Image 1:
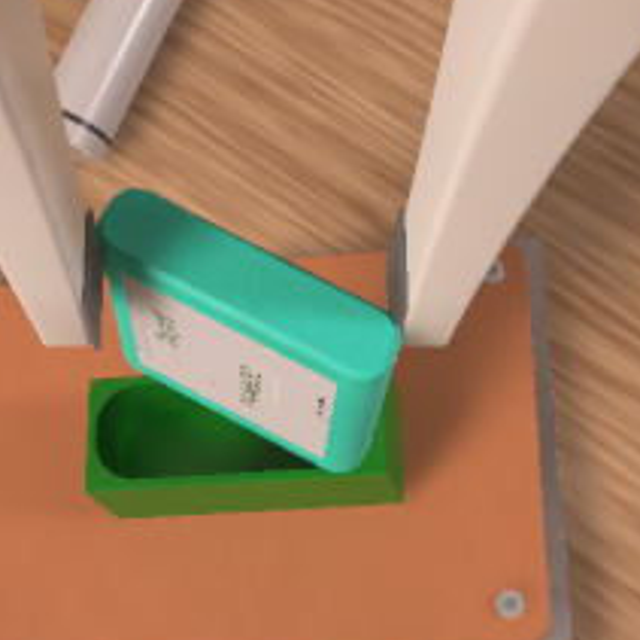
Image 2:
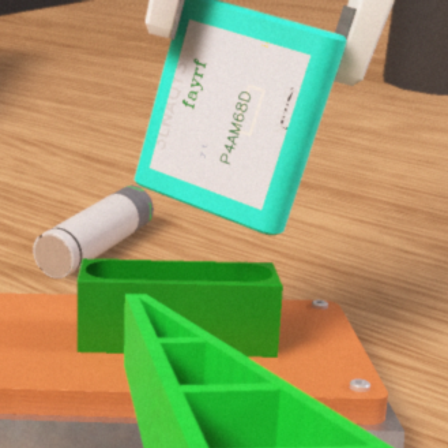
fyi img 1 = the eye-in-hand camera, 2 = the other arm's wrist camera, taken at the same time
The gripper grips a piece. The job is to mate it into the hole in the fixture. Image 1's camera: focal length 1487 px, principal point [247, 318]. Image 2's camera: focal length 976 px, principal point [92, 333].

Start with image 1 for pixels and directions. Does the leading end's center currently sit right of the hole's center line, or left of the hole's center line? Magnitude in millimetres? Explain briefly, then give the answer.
Leading end at [246, 393], hole at [232, 424]
Gap along the axis ≈ 15.0 mm
Pushed straight in, it lands at [269, 424]
Its miss has a component of 37.5 px right
Scale that way ≈ 6.58 px/mm
Offset = 37.5 / 6.58 = 5.7 mm
Answer: Right, 5.7 mm
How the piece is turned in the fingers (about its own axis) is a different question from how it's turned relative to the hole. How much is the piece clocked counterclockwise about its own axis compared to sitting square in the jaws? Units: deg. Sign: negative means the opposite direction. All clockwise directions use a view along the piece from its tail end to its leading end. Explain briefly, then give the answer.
Across its leading end, its midline runs from [135, 335] to [360, 452]
Square in the fingers, that would run from [118, 392] to [374, 393]
So it's rolled about 28° clockwise
Answer: -28
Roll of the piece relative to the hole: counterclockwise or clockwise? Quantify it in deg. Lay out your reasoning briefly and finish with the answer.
Across its leading end, its midline runs from [135, 335] to [360, 452]
Matched to the hole, that would run from [118, 392] to [374, 393]
So it's rolled about 28° clockwise
Answer: Clockwise, 28°
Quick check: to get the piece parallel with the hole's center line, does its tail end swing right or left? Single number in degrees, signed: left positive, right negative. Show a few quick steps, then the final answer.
Leading end at [246, 393]
30 mm back along its center line: [246, 318]
If it were straight, that would be at [188, 315]
The difference has a component of 56.8 px right
At about 8.1 px/mm, that's 56.8 / 8.1 = 7.0 mm
Its tail end leans asin(7.0 / 30) = 13° that way, so its leading end points left
Answer: +13
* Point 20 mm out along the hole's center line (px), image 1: [197, 381]
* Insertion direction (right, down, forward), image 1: [0.23, 0.35, 0.91]
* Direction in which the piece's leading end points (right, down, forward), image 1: [0.00, 0.34, 0.94]
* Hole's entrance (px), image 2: [178, 270]
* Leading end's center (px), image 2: [206, 207]
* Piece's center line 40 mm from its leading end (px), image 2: [259, 27]
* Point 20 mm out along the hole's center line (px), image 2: [181, 184]
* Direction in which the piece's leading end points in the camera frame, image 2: [-0.24, 0.90, 0.37]
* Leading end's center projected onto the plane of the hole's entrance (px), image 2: [203, 271]
